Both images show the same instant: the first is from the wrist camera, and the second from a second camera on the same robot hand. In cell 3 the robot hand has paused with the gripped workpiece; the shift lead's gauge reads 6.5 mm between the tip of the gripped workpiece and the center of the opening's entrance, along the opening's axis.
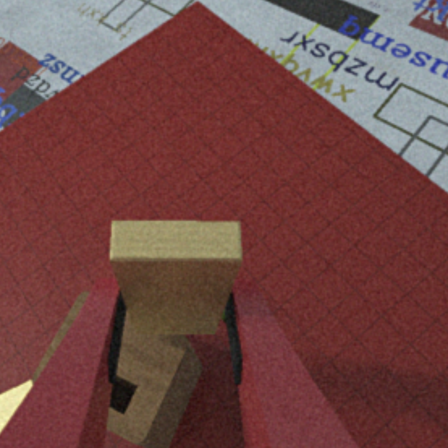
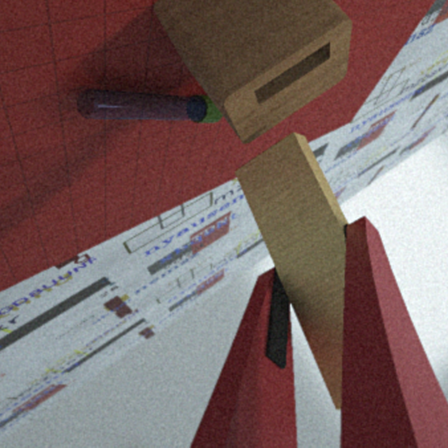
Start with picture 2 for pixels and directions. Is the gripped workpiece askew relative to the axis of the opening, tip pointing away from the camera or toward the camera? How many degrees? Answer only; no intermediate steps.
2° away

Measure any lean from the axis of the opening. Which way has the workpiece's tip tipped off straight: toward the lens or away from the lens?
Away from the lens, by 2°.

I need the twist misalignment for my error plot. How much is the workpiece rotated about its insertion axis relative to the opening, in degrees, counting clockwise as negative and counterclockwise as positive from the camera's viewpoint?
25°

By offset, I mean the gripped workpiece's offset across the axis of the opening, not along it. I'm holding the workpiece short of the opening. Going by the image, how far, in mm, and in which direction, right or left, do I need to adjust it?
22.3 mm, right

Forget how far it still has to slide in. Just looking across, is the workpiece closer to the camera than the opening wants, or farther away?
farther away

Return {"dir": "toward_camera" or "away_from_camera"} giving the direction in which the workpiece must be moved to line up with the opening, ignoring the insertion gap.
{"dir": "toward_camera"}
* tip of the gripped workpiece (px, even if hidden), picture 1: (175, 321)
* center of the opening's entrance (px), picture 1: (96, 382)
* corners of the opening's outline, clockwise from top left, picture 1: (70, 351), (138, 385), (123, 415), (56, 378)
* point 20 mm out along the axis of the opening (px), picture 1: (77, 369)
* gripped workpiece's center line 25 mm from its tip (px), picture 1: (175, 304)
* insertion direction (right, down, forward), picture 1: [0.17, 0.50, 0.85]
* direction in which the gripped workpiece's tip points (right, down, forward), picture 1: [0.00, 0.43, 0.90]
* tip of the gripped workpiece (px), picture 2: (268, 152)
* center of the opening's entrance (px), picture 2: (294, 73)
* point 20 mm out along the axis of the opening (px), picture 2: (334, 122)
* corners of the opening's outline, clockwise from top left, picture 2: (254, 91), (330, 41), (329, 58), (258, 105)
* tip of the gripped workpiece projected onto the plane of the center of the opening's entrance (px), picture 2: (258, 138)
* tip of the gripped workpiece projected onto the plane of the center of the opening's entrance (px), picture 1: (178, 326)
